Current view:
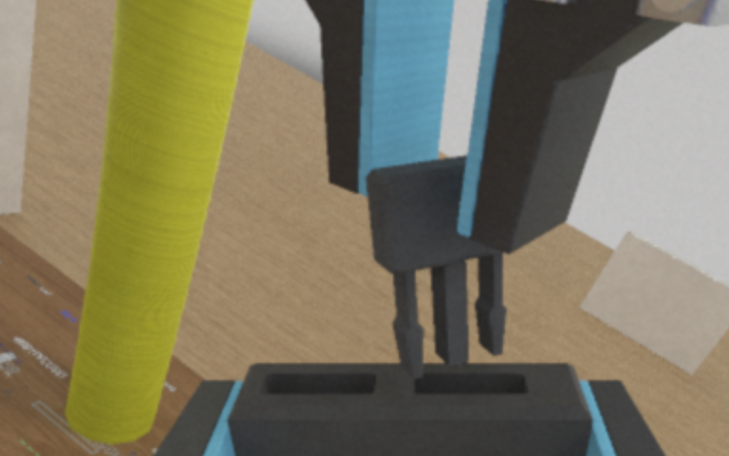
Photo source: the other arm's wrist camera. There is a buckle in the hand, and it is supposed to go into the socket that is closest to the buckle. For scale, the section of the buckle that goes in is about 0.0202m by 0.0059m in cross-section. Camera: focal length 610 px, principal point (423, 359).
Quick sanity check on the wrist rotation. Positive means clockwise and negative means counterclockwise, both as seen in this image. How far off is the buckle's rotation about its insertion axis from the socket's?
-24.5°

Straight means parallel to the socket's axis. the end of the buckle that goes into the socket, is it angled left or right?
right

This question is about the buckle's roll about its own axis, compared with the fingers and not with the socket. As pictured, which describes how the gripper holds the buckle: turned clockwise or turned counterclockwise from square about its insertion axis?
It's held turned clockwise from square.

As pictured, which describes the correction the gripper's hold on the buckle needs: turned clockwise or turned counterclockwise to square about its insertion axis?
It needs to be turned counterclockwise.

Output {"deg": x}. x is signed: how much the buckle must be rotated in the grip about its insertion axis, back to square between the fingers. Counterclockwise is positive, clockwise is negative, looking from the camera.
{"deg": 28.0}

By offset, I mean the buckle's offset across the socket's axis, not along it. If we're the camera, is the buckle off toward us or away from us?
away from us

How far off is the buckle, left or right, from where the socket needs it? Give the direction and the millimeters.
3.5 mm left

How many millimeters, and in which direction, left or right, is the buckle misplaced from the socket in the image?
3.5 mm, left

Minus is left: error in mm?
-3.5 mm

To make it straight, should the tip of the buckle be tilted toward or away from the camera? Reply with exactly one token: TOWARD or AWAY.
AWAY

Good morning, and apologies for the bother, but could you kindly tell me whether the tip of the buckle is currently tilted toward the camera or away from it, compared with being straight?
Toward

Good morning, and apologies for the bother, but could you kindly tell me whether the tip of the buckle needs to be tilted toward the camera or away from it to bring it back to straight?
Away
